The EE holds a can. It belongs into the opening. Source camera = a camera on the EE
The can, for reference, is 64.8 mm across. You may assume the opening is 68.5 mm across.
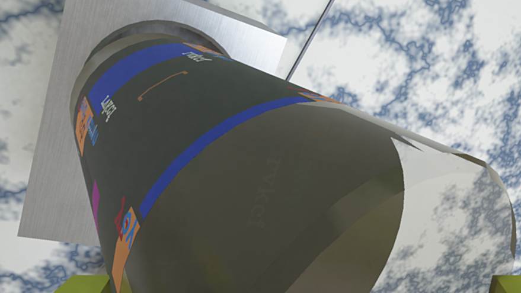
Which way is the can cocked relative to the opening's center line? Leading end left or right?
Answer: left
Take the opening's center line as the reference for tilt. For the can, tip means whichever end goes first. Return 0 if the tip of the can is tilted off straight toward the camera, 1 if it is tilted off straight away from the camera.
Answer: 1
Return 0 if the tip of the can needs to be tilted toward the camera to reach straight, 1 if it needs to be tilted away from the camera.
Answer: 0
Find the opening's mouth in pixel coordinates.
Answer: (166, 99)
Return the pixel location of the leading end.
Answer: (156, 107)
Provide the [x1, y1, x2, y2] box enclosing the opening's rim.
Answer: [84, 24, 239, 164]
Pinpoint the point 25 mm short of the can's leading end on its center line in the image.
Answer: (172, 124)
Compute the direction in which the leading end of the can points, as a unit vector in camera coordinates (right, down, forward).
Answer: [-0.55, -0.30, 0.78]
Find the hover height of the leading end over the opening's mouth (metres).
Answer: 0.012
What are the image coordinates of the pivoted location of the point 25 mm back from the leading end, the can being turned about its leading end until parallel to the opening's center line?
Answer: (150, 128)
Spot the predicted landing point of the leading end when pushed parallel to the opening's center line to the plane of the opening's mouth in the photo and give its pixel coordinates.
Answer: (158, 99)
